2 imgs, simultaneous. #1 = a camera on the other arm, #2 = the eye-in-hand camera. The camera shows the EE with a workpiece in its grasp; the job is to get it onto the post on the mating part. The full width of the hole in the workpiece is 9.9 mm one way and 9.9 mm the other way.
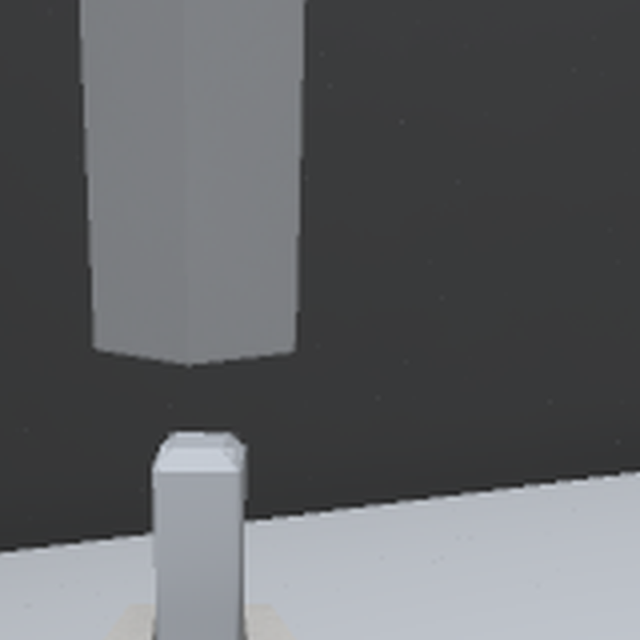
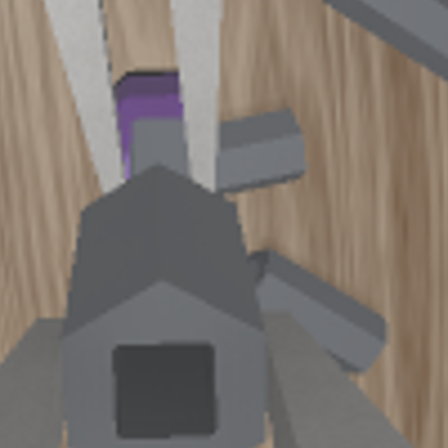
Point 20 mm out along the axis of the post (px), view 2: [165, 297]

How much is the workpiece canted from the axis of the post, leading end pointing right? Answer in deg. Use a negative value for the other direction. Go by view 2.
0.0
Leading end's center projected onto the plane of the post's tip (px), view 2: [159, 222]
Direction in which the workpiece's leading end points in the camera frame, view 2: [-0.02, -0.36, 0.93]
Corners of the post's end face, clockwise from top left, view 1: [168, 429], [237, 430], [233, 451], [160, 450]
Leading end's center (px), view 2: [160, 248]

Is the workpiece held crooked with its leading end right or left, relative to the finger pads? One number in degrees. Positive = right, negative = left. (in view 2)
0.1
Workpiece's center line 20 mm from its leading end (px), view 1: [197, 128]
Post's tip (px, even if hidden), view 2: [163, 251]
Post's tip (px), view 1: [199, 440]
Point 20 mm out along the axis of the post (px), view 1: [198, 250]

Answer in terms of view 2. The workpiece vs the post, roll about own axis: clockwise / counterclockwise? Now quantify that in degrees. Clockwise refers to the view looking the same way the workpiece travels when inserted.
0.0 deg

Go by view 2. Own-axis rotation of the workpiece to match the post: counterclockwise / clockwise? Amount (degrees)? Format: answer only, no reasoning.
0.0 deg
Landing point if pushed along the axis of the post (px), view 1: [199, 451]

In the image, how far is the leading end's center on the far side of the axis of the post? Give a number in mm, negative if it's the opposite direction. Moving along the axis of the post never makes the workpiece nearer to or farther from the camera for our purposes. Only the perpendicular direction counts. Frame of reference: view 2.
-4.0

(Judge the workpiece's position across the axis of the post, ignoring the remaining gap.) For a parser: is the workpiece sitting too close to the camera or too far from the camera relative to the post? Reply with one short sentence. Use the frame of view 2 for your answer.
It is too close to the camera.
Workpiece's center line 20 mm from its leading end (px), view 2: [162, 297]
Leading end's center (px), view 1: [198, 338]
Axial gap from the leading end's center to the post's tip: 11.9 mm
